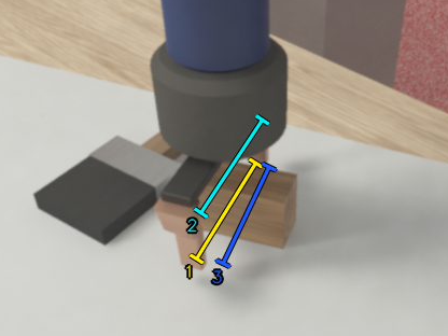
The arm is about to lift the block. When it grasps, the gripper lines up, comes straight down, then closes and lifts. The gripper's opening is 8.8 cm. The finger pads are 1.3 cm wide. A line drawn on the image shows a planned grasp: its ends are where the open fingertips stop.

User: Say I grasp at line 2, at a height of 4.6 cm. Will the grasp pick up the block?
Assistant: No.
